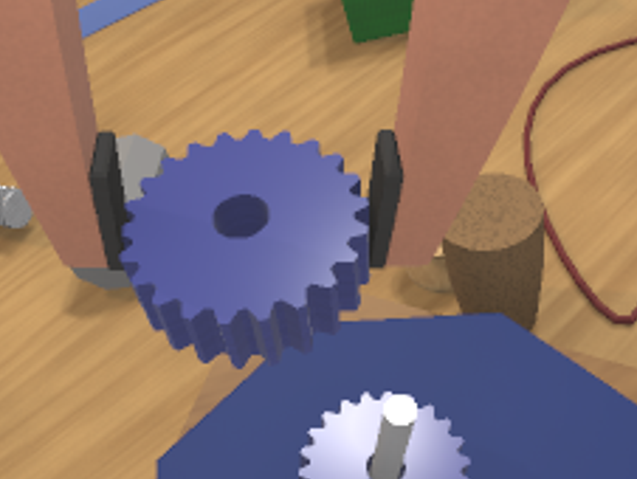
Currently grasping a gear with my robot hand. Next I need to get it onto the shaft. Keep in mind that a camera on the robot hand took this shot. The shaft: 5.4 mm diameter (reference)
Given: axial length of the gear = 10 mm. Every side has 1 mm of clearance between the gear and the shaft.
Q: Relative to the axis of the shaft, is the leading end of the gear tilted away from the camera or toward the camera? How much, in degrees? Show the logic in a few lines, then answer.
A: If it were straight, the gear would be seen about 39° from end-on
It's seen about 38° from end-on
Its back end leans 39 - 38 = 1° toward the camera, so its leading end points away from the camera
So: Away, 1°
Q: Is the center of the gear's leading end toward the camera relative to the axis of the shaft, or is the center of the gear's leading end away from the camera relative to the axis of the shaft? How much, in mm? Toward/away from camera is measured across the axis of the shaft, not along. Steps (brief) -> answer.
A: Leading end at (252, 265), shaft at (400, 409)
Gap along the axis ≈ 26.4 mm
Pushed straight on, it lands at (260, 366)
Its miss has a component of 33.3 px away from the camera
Scale that way ≈ 5.4 px/mm
Offset = 33.3 / 5.4 = 6.2 mm
So: Away, 6.2 mm
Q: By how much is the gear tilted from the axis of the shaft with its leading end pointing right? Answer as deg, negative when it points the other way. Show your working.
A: Leading end at (252, 265)
10 mm back along its center line: (241, 217)
If it were straight, that would be at (248, 215)
The difference has a component of 7.2 px left
At about 7.9 px/mm, that's 7.2 / 7.9 = 0.9 mm
Its back end leans asin(0.9 / 10) = 5° that way, so its leading end points right
So: 5
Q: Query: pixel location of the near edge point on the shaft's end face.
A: (400, 425)
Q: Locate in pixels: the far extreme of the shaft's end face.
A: (401, 395)
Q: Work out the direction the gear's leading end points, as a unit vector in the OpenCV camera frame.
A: [0.15, 0.59, 0.79]
